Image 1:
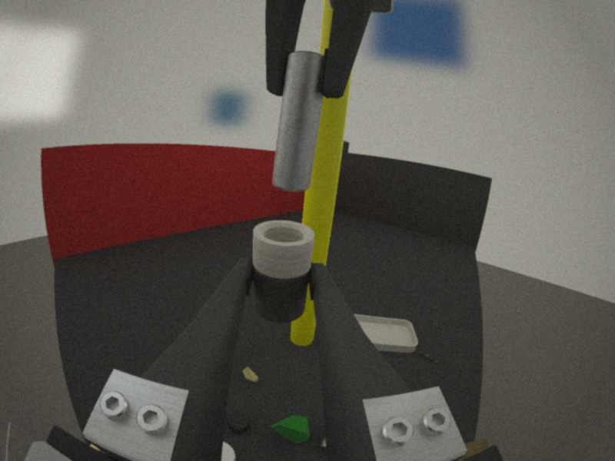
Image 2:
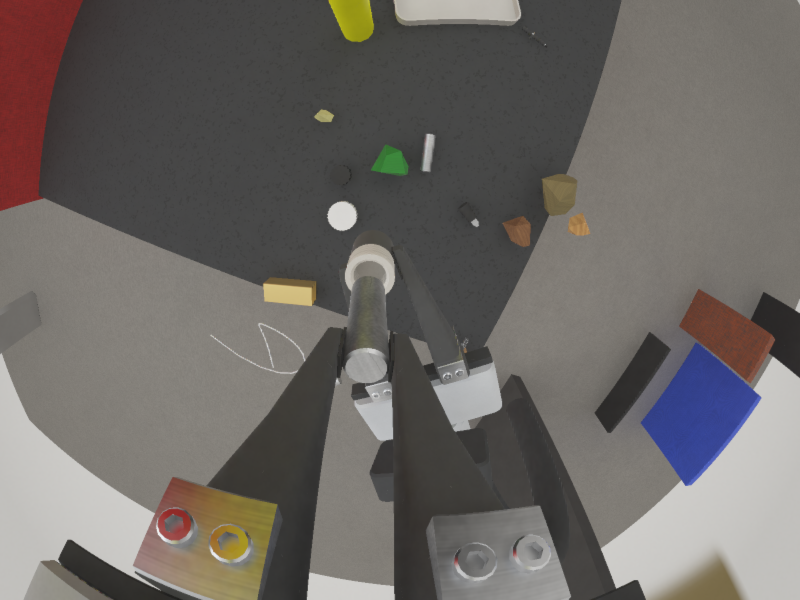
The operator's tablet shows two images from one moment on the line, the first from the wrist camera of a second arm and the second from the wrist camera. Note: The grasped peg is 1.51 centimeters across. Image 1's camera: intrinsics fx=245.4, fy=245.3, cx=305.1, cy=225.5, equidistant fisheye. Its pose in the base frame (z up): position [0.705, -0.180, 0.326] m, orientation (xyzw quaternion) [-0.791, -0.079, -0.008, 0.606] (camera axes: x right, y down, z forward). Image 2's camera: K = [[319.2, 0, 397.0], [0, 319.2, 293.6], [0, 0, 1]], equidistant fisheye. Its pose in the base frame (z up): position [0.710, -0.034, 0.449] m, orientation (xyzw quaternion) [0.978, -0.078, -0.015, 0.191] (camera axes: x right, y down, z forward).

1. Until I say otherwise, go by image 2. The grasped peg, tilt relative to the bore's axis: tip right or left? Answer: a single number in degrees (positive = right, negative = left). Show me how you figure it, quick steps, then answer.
Tip at x=368, y=289
50 mm back along its center line: x=366, y=363
If it were straight, that would be at x=360, y=363
The difference has a component of 6.3 px right
At about 3.1 px/mm, that's 6.3 / 3.1 = 2.0 mm
Its rear end leans asin(2.0 / 50) = 2° that way, so its tip points left
Final answer: -2
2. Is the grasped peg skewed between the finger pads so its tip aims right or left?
Left
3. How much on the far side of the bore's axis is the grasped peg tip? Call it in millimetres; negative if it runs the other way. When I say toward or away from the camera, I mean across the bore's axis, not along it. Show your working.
Image 2: tip at x=368, y=289, bore at x=369, y=277
Image 1: tip at x=290, y=186, bore at x=284, y=231
Let g be the gap along the axis, d the offset away from image 2's camera, and s the offset to the right in image 2
s ≈ 0.0 mm
In image 2 it looks 5.7 mm out along the axis: 0.44 g + 0.9 d = 5.7
In image 1 it looks 18.0 mm out along the axis: 0.91 g - 0.36 d - 0.19 s = 18.0
Solving: g = 18.7 mm, d = -2.8 mm
Final answer: -2.8
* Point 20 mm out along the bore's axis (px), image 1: x=287, y=184
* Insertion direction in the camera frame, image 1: [-0.10, 0.92, 0.38]
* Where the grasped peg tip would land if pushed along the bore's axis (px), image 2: x=370, y=272
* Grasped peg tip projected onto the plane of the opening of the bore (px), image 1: x=287, y=229
